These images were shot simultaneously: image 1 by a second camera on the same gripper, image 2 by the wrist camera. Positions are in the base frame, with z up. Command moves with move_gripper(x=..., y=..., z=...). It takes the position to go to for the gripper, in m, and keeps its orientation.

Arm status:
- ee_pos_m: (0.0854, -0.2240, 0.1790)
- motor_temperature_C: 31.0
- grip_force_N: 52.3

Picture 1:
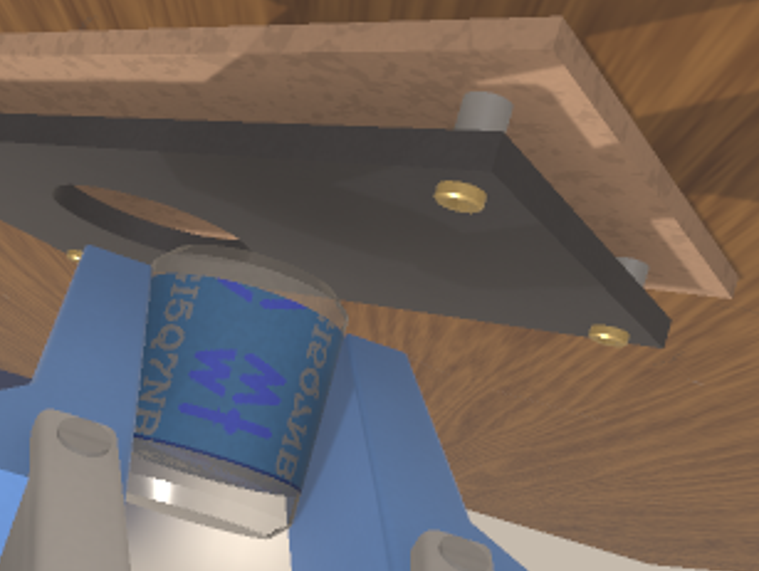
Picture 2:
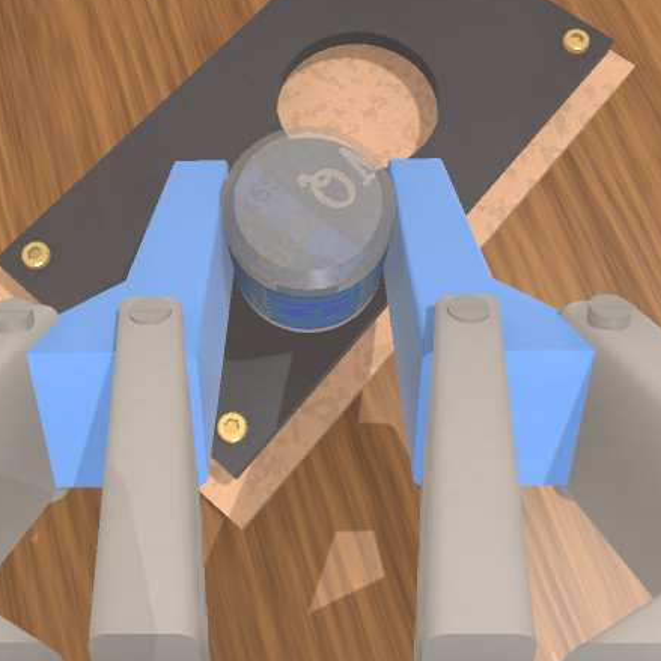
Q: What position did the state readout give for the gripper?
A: (0.0854, -0.2240, 0.1790)

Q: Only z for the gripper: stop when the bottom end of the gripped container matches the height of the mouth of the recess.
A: move_gripper(x=0.0854, y=-0.2240, z=0.1688)

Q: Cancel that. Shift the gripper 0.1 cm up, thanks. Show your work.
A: Now at (0.0854, -0.2240, 0.1790)
Move by (0.0000, 0.0000, 0.0010)
x: 0.0854 + 0.0000 = 0.0854
y: -0.2240 + 0.0000 = -0.2240
z: 0.1790 + 0.0010 = 0.1800
So: move_gripper(x=0.0854, y=-0.2240, z=0.1800)
